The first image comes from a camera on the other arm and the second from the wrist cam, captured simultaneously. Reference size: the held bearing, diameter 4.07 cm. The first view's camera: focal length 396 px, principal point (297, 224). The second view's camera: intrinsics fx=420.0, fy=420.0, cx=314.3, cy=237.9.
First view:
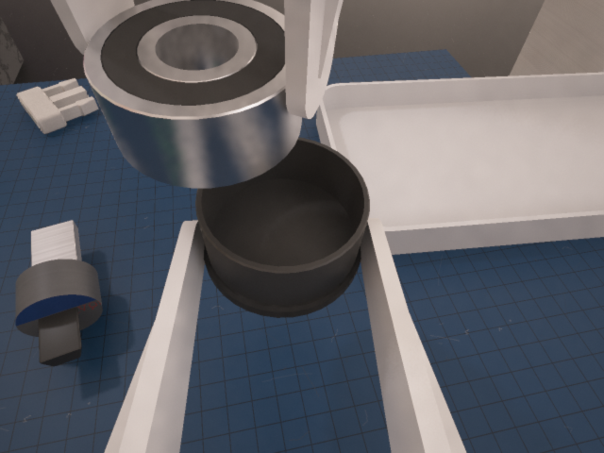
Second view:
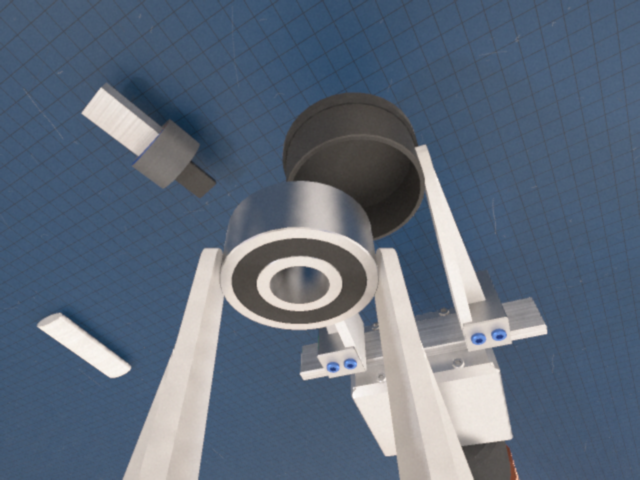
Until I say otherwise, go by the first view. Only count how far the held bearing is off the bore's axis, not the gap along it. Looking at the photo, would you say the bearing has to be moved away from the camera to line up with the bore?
No
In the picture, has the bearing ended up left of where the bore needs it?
Yes
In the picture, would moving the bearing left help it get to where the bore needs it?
No
